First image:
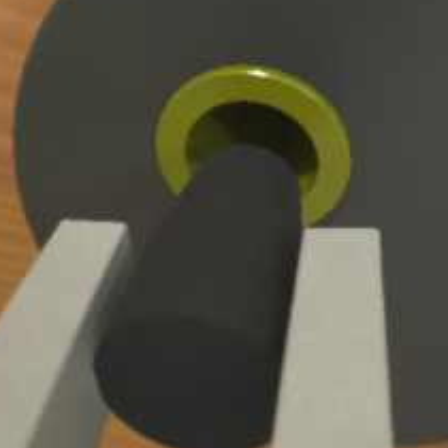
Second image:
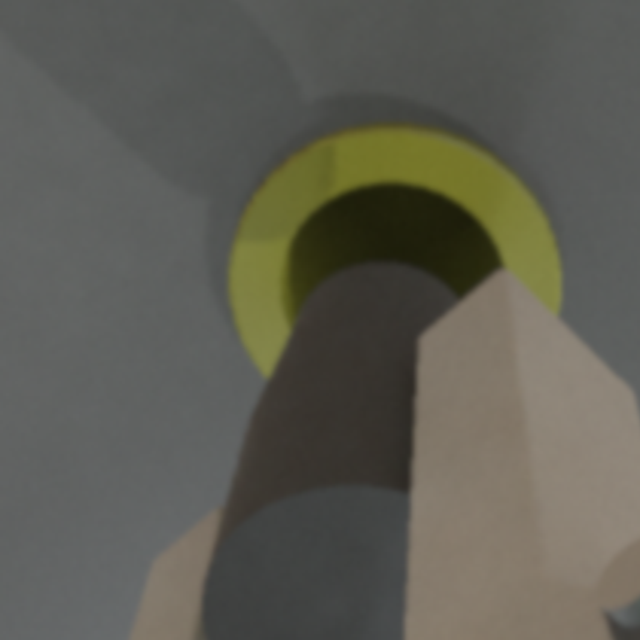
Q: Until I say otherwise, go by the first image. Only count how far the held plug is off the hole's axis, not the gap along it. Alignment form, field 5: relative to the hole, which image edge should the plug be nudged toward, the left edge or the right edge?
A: Left edge

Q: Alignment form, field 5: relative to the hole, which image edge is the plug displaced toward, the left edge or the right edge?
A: Right edge

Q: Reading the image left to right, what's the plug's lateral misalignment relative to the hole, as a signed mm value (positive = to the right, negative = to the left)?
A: +0.9 mm

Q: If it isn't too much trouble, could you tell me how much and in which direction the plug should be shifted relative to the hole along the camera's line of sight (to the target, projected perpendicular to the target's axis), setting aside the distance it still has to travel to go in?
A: 1.1 mm away from the camera

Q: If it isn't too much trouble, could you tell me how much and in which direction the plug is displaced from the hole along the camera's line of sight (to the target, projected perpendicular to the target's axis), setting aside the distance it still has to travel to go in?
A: 1.1 mm toward the camera

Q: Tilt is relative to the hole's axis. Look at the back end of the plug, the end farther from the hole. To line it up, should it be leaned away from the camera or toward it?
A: Away

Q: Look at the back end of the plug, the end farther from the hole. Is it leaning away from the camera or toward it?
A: Toward it

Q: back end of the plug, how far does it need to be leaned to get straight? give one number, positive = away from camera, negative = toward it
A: +4.1°
